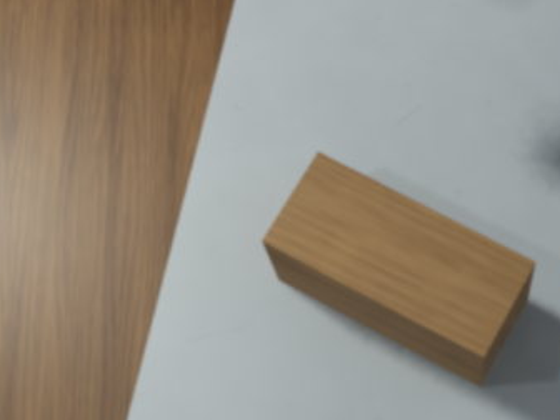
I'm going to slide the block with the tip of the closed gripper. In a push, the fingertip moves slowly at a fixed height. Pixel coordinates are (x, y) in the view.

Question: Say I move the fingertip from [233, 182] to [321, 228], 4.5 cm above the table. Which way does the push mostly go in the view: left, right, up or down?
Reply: right

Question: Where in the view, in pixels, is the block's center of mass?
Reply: [400, 271]

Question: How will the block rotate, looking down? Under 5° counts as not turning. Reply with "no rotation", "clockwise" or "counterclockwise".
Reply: no rotation
